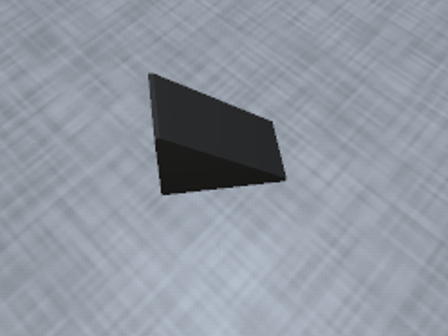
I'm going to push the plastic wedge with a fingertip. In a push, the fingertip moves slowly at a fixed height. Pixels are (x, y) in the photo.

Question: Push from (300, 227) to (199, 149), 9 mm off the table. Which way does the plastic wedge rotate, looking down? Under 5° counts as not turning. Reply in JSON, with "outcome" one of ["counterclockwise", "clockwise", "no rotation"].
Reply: {"outcome": "counterclockwise"}
